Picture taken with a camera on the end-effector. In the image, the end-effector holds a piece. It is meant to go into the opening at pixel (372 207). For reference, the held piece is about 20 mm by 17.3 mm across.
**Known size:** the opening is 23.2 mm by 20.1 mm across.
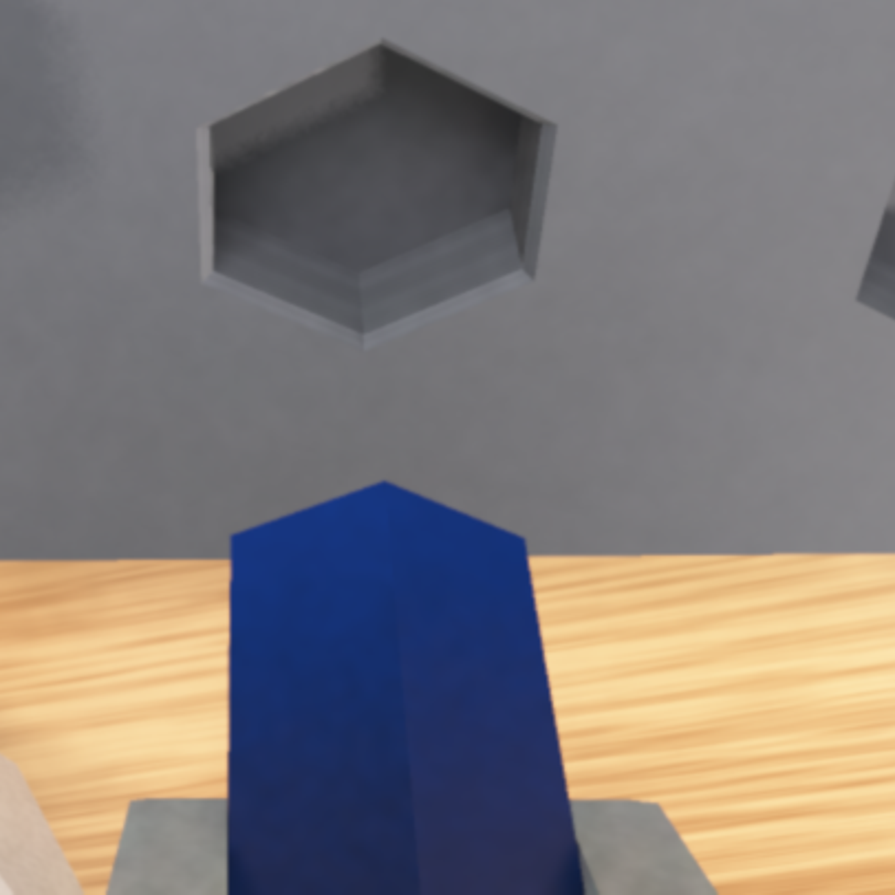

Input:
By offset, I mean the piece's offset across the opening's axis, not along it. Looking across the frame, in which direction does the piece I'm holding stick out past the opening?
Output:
To the left.

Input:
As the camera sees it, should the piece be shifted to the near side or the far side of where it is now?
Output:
the near side
